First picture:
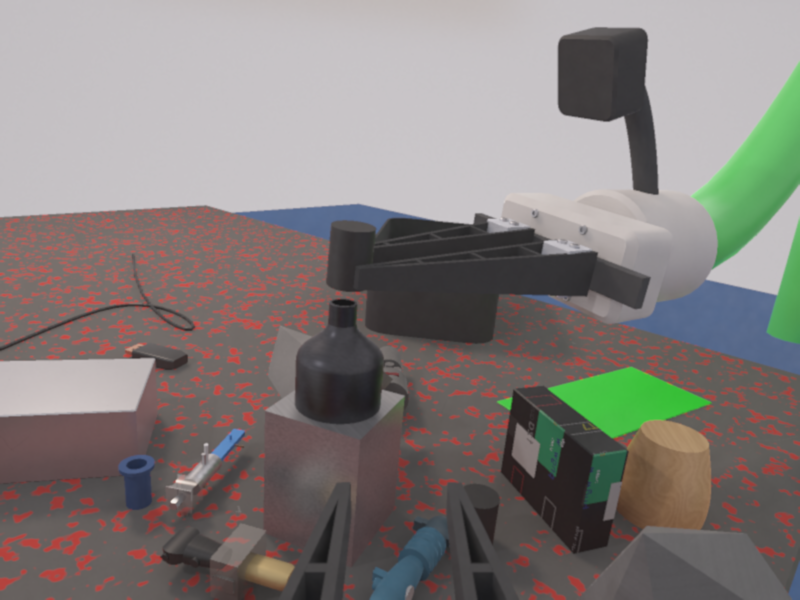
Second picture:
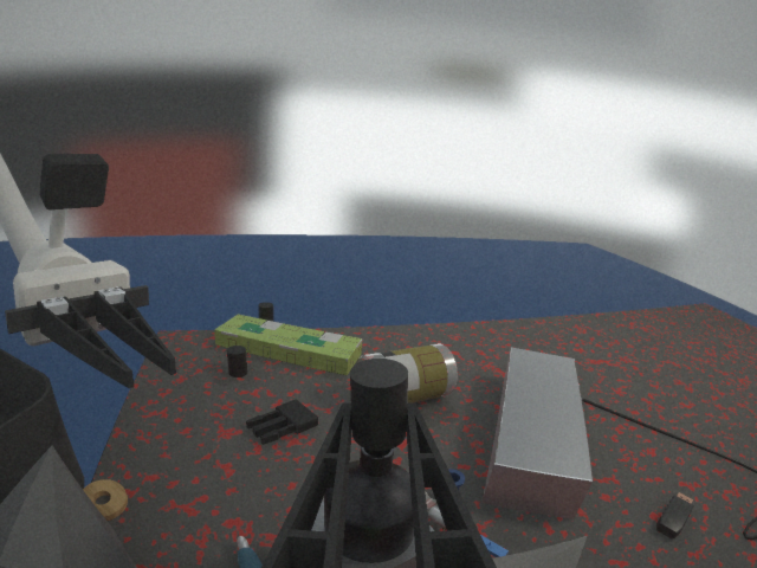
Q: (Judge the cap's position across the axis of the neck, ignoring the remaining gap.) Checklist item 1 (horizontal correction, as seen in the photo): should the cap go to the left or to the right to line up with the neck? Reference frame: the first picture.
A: Left

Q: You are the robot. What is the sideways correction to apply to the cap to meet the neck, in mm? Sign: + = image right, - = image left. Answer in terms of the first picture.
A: -1.5 mm

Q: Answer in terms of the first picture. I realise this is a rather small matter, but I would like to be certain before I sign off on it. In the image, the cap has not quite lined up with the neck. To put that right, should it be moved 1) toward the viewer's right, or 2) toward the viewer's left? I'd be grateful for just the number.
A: 2

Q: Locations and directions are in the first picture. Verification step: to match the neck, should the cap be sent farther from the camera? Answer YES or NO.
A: NO

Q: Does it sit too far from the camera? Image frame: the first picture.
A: Yes.

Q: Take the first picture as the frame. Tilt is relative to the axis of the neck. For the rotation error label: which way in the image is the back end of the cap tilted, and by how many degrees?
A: Right, 2°

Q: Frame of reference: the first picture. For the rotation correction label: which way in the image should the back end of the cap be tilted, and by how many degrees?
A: Left, 2°

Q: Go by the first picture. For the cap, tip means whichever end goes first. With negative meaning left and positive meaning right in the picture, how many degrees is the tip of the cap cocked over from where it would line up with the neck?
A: -2°

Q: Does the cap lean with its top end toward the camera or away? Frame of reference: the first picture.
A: toward

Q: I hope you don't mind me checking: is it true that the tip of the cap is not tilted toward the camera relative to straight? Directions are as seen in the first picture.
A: Yes

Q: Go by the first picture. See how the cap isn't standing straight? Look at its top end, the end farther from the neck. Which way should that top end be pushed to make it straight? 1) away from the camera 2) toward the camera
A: 1
